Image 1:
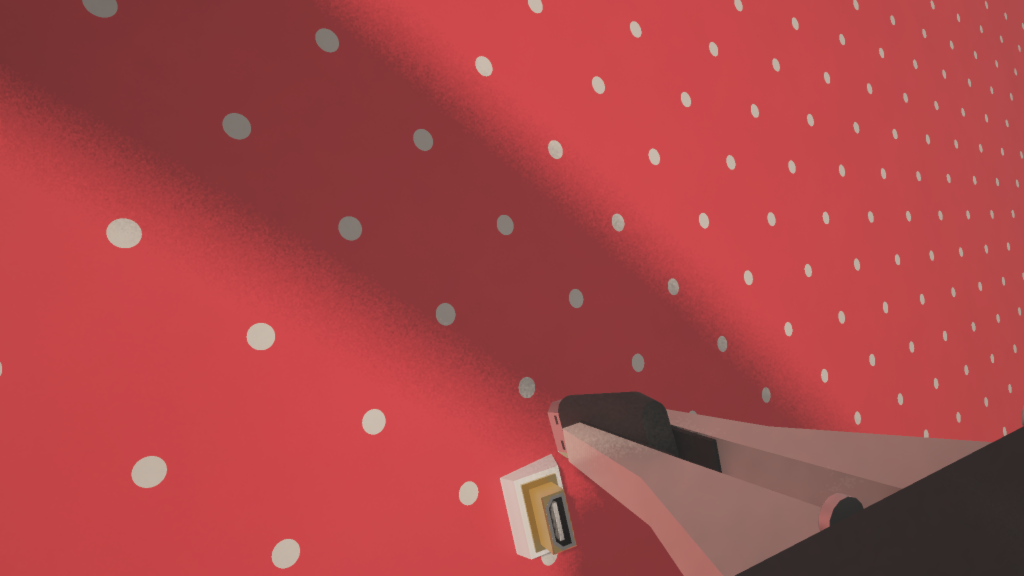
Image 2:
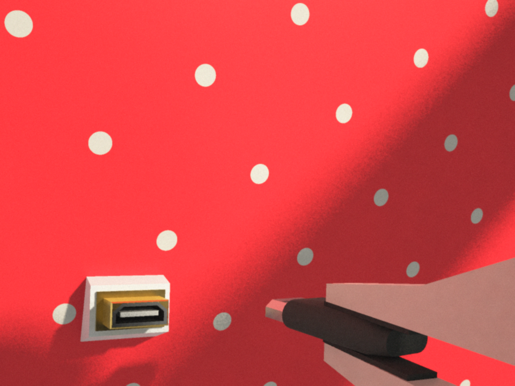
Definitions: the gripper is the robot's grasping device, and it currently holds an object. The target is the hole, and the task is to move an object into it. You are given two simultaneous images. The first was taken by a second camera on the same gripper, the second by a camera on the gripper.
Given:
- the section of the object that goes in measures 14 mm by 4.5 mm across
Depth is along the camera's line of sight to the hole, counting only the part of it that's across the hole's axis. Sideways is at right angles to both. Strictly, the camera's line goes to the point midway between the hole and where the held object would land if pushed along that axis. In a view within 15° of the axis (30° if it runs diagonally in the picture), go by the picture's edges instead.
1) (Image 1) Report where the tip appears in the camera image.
(560, 429)
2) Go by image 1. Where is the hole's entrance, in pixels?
(559, 522)
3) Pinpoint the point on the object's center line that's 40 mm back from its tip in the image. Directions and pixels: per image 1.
(650, 434)
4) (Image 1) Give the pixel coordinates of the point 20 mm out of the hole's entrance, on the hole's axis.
(590, 544)
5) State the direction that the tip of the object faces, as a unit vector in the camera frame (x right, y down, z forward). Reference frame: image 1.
[-0.36, 0.18, 0.91]
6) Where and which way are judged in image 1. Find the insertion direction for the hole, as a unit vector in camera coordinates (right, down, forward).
[-0.34, 0.06, 0.94]
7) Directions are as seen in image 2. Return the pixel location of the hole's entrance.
(140, 314)
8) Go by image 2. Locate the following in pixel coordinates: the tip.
(286, 306)
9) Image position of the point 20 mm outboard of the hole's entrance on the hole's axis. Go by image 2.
(161, 324)
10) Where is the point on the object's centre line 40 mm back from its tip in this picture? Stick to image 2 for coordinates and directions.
(396, 338)
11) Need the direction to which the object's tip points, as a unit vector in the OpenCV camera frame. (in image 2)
[-0.55, 0.00, 0.83]
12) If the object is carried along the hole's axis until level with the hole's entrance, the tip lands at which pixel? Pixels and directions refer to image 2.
(244, 296)
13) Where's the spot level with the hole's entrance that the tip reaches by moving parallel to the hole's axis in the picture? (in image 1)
(522, 415)
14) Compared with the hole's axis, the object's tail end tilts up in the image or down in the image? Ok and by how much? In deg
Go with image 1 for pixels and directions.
up, 7 degrees
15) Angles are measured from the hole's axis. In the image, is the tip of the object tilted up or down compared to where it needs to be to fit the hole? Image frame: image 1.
down
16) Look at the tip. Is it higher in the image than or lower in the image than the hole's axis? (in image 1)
higher
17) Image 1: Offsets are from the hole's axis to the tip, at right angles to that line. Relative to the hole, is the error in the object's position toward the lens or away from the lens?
Toward the lens
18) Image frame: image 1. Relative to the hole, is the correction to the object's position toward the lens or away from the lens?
Away from the lens
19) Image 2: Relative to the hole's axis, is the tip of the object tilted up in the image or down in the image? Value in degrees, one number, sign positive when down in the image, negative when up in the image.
-1
